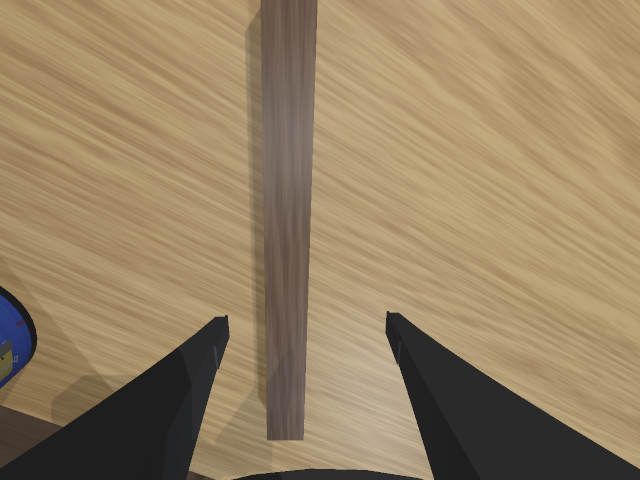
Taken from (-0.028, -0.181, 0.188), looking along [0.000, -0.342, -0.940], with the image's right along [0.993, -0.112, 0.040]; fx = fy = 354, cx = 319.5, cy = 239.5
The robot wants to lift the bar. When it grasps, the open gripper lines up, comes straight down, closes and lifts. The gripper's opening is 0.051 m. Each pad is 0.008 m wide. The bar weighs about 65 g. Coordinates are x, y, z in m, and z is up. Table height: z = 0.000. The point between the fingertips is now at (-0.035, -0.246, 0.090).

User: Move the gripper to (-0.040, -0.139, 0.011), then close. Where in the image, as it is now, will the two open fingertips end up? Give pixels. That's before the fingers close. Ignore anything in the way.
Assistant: (203, 10) and (322, 11)

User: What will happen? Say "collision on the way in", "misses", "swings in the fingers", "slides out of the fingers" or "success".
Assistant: success
